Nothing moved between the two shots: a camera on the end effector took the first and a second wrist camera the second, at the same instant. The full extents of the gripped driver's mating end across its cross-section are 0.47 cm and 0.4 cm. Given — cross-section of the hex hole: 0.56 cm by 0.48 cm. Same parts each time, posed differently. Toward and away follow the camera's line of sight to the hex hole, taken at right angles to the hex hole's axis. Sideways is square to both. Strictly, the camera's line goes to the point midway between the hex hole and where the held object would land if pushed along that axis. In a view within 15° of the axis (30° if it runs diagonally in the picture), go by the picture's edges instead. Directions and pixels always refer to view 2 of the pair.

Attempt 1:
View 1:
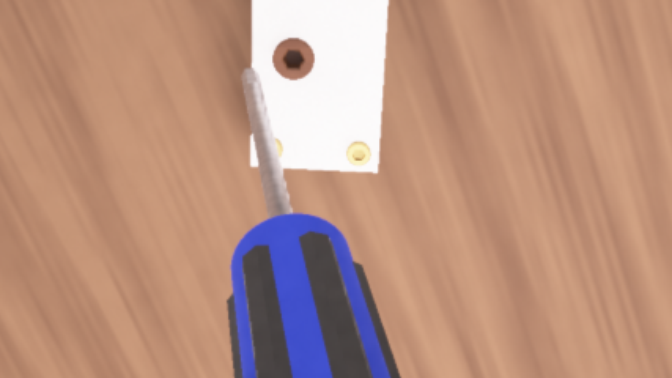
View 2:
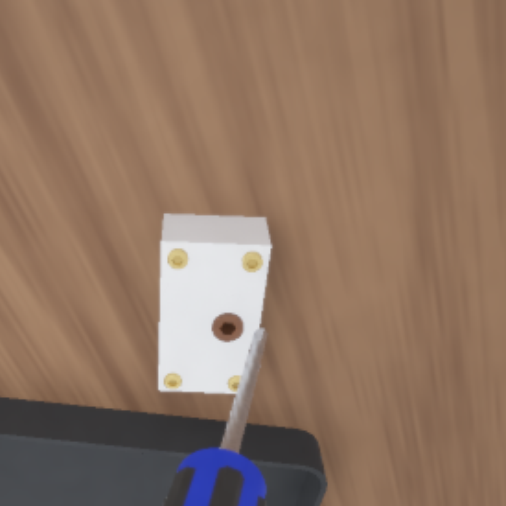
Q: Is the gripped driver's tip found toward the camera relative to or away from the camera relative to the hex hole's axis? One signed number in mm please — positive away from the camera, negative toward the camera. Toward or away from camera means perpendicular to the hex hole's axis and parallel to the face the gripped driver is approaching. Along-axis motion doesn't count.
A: -0.9
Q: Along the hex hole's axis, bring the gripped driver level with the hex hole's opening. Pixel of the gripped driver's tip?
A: (259, 323)

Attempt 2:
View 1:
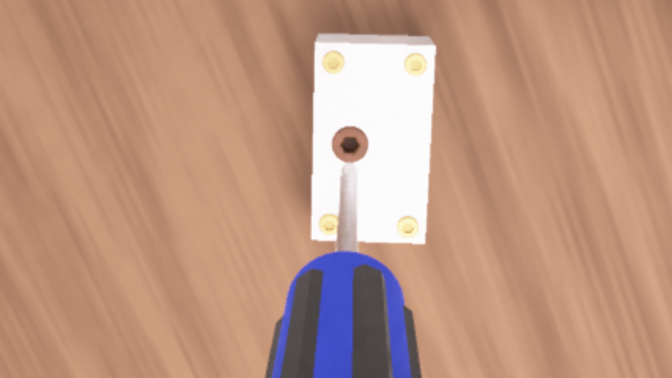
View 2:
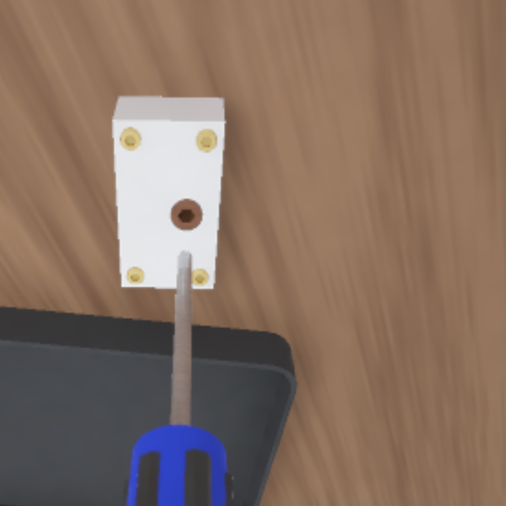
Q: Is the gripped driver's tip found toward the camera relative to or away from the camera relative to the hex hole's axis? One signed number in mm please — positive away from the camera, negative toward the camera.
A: 0.0
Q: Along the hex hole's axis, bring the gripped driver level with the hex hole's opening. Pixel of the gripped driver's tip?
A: (186, 216)

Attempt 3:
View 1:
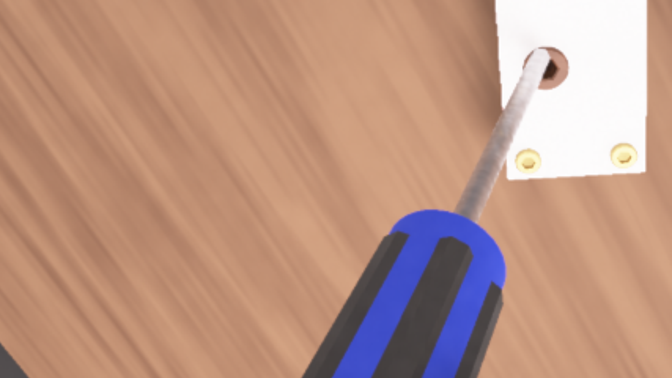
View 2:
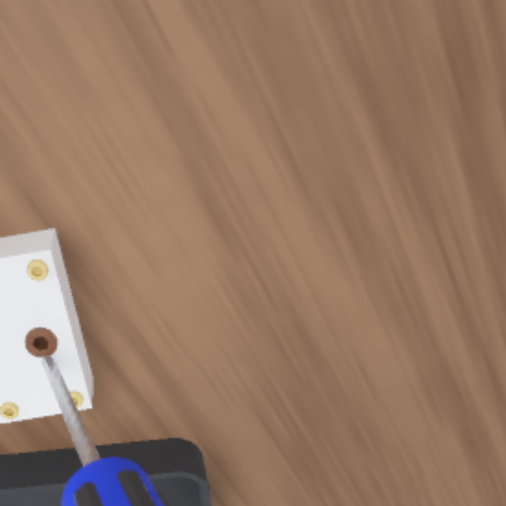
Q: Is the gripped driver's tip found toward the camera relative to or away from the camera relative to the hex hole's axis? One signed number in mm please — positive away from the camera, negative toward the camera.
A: 4.0
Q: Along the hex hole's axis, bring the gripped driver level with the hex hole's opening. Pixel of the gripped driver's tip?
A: (48, 356)

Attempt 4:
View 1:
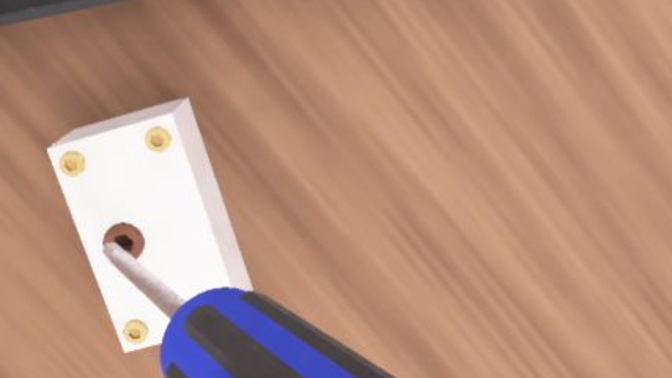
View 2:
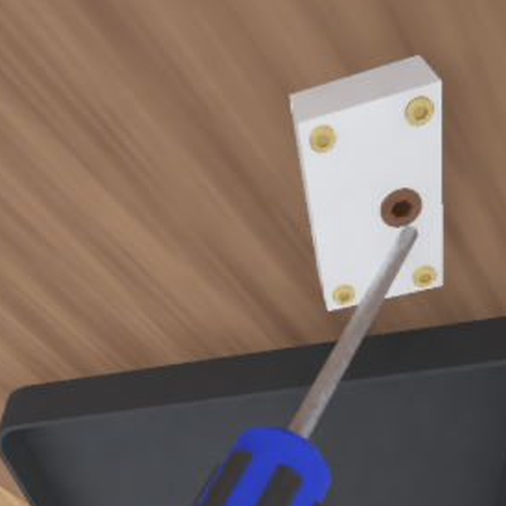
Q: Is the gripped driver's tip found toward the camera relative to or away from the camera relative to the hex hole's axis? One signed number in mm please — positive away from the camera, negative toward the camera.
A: 2.0
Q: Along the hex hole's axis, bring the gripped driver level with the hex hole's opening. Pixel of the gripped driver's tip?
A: (402, 216)
